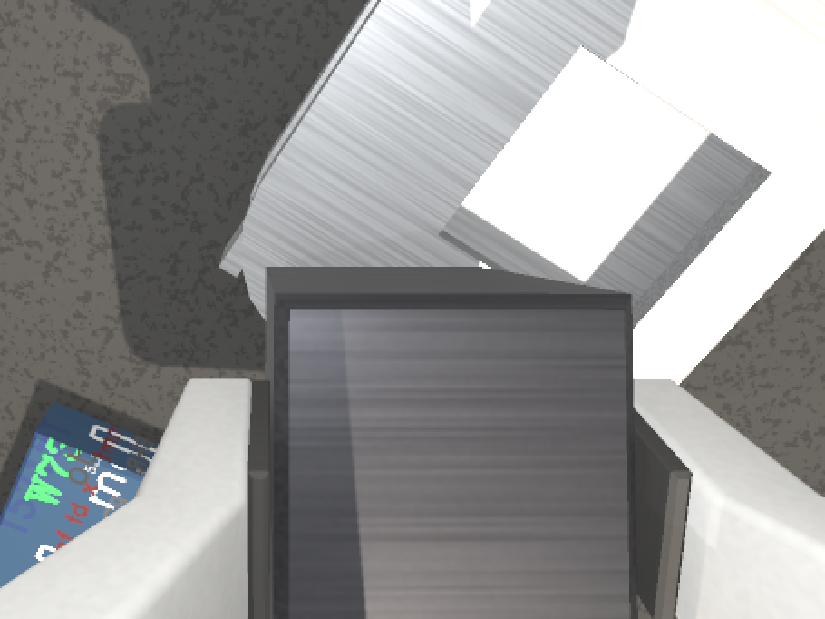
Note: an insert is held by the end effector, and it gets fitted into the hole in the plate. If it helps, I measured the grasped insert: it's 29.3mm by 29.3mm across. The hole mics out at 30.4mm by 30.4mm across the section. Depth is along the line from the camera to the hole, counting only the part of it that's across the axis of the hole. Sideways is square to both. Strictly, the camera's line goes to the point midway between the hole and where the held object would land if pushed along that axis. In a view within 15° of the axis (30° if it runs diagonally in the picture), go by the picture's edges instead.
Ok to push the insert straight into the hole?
No. Swing the insert's back end 13.2° left and 17.6° away from the camera, pivoting on its tip. Roll it 32.2° clockwise, as seen from its back end. Move the insert 36.1 mm right and 9.0 mm toward the camera. Then push it straight in.
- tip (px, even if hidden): (373, 375)
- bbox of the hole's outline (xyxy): [437, 45, 772, 347]
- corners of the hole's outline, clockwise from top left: (581, 45), (772, 172), (617, 347), (437, 235)
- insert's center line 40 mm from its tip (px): (440, 458)
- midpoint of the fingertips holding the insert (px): (428, 442)
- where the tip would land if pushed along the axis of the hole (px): (371, 351)
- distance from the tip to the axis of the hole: 37.2 mm
